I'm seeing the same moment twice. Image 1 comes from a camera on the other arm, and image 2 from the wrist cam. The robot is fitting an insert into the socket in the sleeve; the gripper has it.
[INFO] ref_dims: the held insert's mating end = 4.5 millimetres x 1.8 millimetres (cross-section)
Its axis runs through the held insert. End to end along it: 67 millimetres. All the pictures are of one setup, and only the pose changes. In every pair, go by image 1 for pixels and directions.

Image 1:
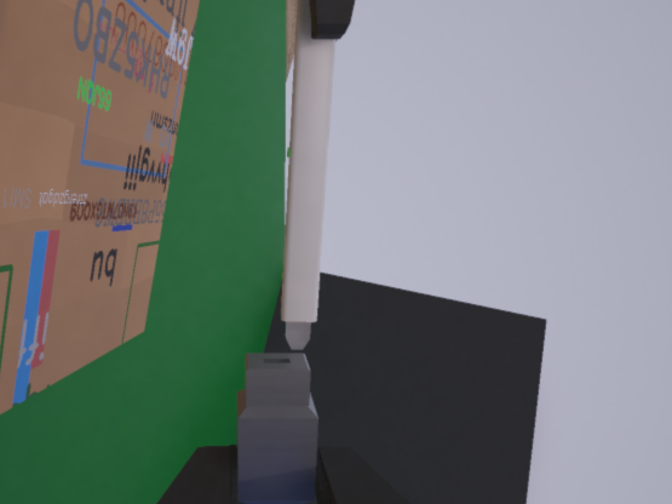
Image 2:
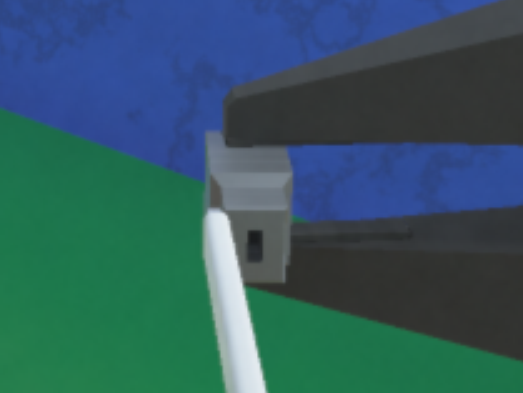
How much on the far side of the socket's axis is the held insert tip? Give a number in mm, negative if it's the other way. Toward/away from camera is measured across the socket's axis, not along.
+6.3

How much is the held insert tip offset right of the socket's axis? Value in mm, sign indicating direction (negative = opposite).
+3.7

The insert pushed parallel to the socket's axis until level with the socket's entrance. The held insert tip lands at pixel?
(296, 349)

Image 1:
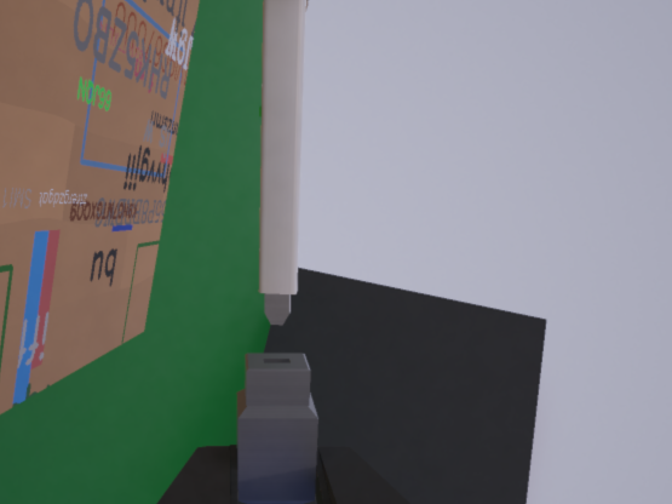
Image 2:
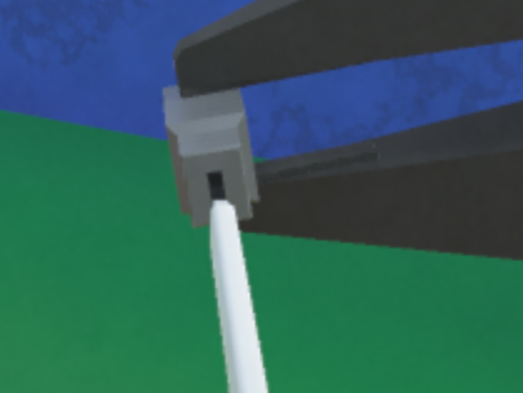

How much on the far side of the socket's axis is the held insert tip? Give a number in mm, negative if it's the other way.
+0.1

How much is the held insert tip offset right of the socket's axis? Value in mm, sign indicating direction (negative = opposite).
-0.1

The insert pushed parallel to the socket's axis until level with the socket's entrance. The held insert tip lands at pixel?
(276, 360)

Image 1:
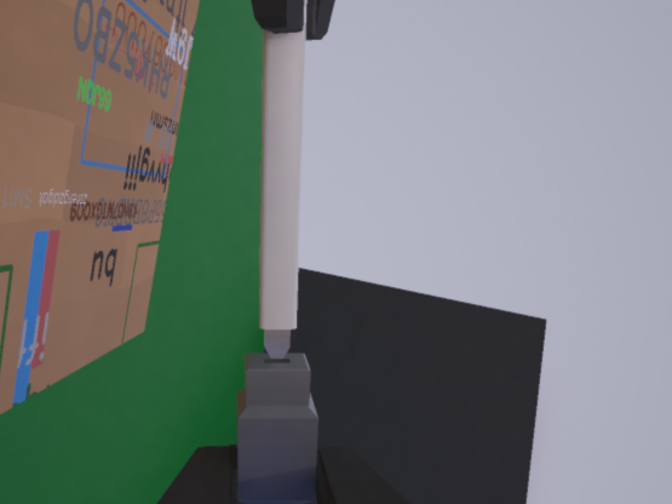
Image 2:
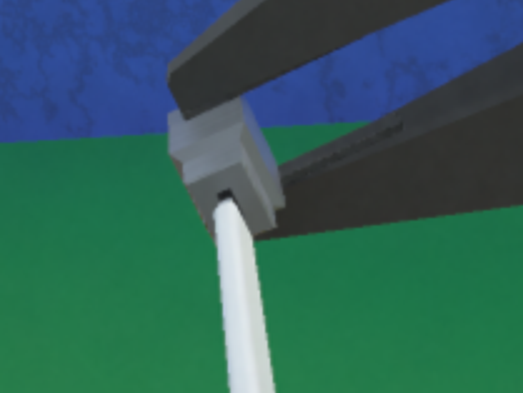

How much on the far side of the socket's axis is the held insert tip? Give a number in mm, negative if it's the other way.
0.0

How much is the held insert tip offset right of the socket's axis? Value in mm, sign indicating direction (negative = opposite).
0.0

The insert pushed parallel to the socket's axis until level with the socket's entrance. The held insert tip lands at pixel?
(276, 360)

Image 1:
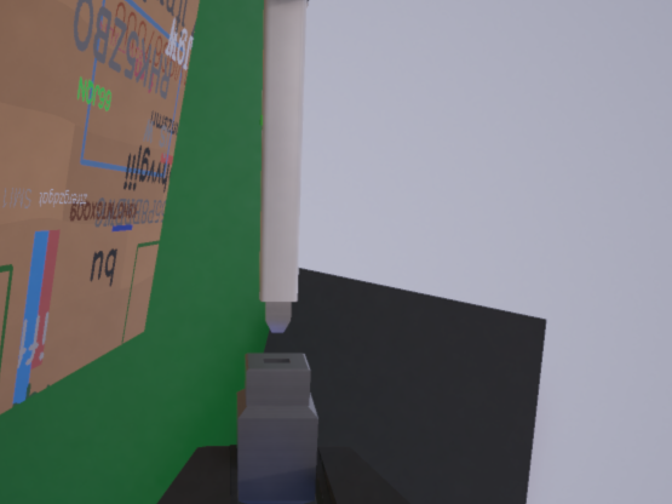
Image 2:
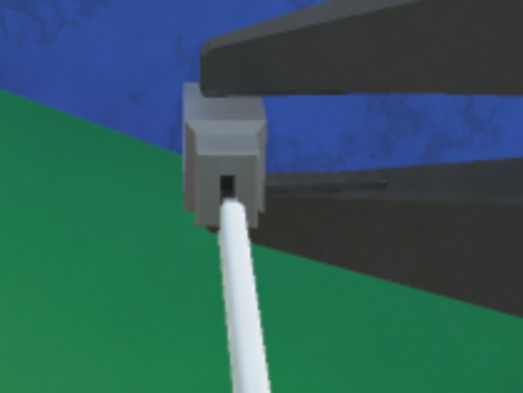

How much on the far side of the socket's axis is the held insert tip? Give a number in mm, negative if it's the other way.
0.0

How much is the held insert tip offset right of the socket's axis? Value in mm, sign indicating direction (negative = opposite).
0.0

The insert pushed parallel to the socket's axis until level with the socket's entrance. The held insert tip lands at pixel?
(276, 360)

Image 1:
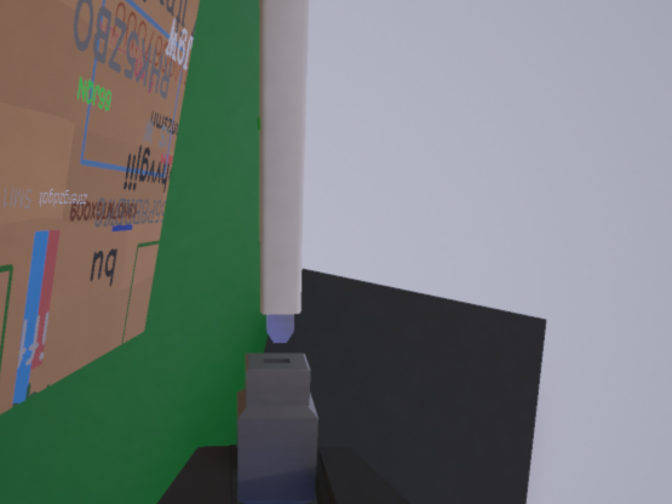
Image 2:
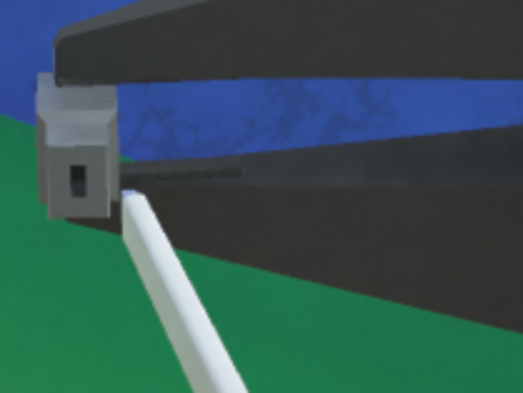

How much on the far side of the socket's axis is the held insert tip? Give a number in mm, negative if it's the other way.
-6.1

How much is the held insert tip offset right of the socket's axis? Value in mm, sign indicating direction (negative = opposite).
+0.5

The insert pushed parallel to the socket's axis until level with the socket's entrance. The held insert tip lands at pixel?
(279, 373)
